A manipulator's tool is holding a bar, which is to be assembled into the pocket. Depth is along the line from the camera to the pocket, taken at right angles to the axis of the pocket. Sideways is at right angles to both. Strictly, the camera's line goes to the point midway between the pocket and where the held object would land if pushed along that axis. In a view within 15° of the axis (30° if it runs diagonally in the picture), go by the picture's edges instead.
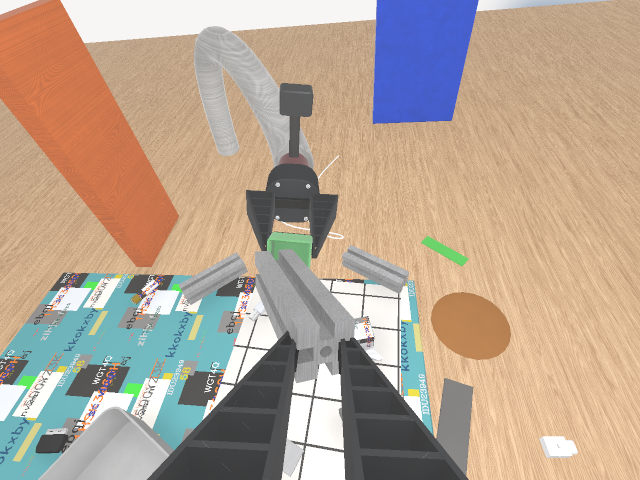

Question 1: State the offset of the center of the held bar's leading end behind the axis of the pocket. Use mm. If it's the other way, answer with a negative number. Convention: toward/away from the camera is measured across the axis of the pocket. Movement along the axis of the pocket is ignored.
5.1
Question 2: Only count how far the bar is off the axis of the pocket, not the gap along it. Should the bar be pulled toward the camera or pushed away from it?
pulled
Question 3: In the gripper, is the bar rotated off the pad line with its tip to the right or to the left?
left
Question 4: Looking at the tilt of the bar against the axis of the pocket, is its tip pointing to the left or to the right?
left
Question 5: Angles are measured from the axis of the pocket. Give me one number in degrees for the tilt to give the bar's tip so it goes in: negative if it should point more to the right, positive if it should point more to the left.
-21°
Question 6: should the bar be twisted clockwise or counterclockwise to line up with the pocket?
clockwise
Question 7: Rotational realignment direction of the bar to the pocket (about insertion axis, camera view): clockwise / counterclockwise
clockwise
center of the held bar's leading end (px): (273, 267)
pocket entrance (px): (288, 260)
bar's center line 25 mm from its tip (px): (281, 279)
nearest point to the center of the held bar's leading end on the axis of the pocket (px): (286, 266)
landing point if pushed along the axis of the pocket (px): (276, 262)
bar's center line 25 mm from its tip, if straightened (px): (268, 279)
